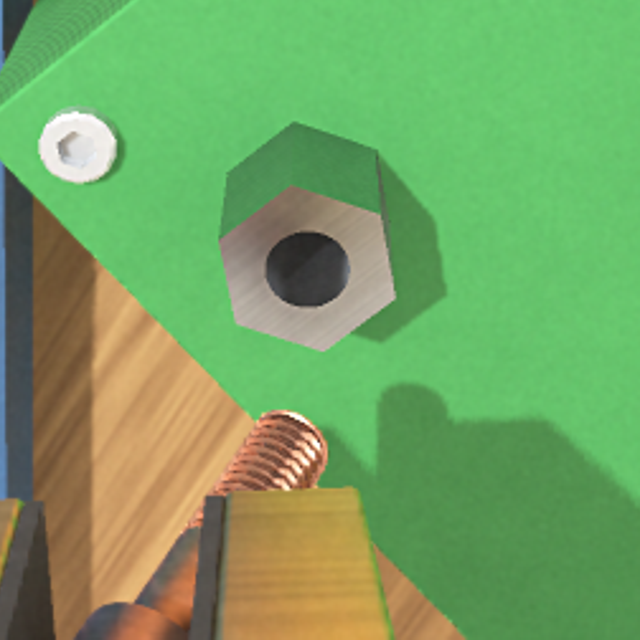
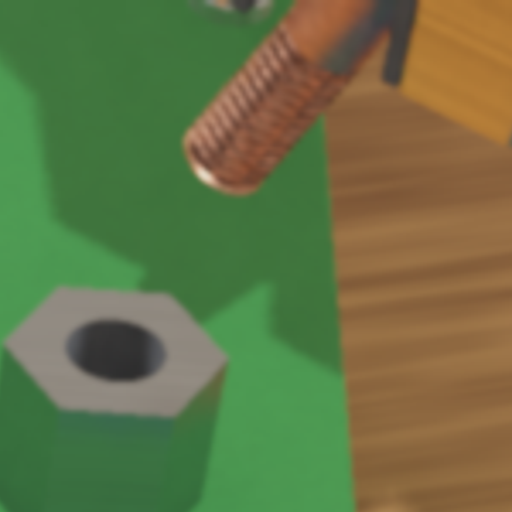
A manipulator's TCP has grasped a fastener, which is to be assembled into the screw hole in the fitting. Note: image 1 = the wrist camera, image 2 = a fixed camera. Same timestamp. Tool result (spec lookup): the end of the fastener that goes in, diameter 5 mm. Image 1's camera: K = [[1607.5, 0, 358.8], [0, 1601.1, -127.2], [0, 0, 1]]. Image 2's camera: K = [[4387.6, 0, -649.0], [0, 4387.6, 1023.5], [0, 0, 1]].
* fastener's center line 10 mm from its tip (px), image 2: x=324, y=41
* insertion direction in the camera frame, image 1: [-0.02, -0.26, 0.97]
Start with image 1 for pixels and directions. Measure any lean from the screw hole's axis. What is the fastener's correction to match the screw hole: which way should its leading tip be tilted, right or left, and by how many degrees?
Left, 23.6 degrees
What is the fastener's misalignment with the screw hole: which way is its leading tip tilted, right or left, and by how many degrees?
Right, 23.6 degrees
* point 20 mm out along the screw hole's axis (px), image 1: x=304, y=454
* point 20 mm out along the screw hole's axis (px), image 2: x=168, y=44
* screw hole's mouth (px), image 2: x=115, y=350
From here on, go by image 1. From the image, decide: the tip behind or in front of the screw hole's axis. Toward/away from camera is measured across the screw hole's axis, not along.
behind
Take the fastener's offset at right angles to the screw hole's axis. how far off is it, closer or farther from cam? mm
farther, 5.9 mm
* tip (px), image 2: x=222, y=160
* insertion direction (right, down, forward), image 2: [-0.01, 0.68, 0.73]
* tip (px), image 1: x=293, y=441
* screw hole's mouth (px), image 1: x=307, y=269
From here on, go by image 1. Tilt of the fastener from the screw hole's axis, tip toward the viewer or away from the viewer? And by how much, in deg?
toward, 8.0 deg
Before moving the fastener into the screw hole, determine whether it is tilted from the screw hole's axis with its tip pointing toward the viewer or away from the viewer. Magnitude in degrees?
toward, 8.0 deg
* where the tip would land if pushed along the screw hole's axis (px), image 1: x=295, y=349
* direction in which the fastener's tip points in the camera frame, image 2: [-0.37, 0.46, 0.80]
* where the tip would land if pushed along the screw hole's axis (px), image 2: x=194, y=310
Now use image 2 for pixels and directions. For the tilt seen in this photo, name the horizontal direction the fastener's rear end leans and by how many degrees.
Right, 23.7°
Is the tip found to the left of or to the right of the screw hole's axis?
right
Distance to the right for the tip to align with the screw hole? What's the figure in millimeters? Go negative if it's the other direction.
-3.8
